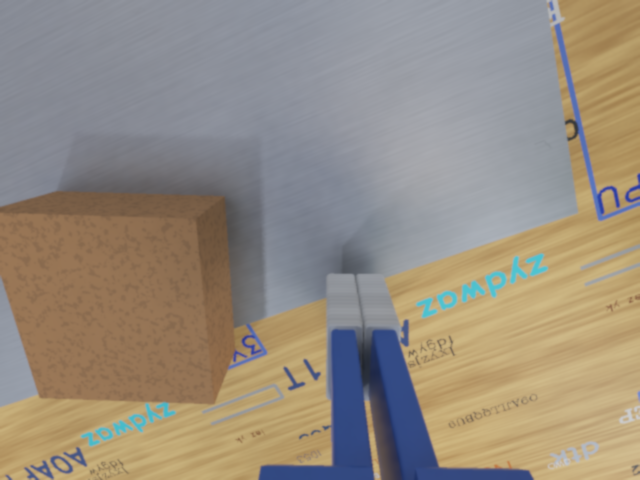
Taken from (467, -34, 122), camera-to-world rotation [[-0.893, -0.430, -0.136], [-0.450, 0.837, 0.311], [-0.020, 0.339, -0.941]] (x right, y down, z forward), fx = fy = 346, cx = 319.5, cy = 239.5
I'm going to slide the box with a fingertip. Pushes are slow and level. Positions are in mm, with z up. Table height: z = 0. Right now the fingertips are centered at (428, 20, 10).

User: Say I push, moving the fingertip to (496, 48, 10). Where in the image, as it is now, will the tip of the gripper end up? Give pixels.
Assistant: (155, 290)

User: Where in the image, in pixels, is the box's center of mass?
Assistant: (133, 295)

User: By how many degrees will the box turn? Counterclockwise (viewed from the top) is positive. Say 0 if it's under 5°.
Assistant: 0
